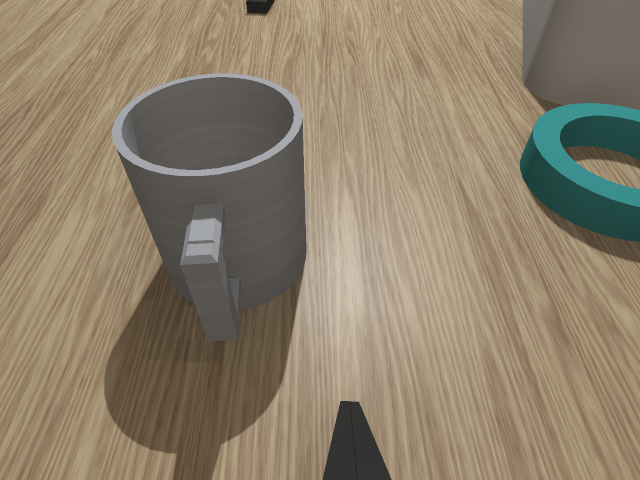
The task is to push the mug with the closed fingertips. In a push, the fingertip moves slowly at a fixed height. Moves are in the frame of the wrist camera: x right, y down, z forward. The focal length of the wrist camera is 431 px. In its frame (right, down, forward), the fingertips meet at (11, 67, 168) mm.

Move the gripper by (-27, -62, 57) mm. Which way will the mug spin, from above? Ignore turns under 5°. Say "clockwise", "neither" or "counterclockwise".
counterclockwise
